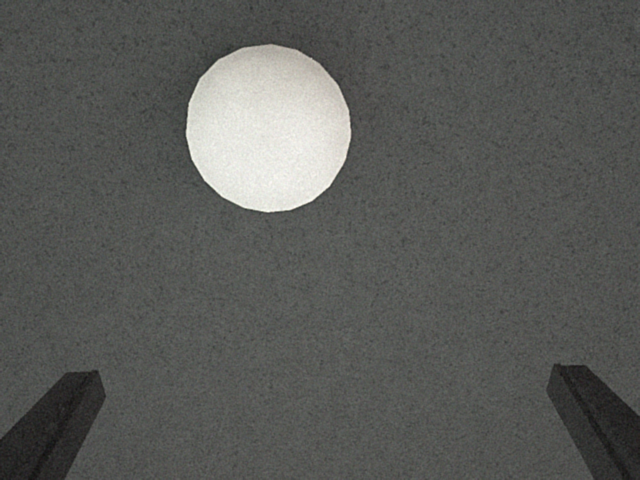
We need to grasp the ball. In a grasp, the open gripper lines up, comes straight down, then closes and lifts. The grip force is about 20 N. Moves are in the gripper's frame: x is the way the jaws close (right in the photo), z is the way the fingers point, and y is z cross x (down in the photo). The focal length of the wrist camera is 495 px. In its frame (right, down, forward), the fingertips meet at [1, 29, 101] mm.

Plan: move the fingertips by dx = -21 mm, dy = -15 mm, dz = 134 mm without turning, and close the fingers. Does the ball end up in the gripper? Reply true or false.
true

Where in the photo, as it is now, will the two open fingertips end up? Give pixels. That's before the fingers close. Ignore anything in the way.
[167, 132] and [379, 128]

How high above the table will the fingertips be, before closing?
25 mm

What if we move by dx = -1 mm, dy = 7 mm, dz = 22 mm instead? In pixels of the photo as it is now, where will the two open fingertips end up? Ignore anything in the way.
[137, 341] and [501, 336]

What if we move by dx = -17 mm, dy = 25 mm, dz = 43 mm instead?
[120, 343] and [418, 339]

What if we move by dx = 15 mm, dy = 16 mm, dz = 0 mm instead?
[185, 434] and [602, 429]
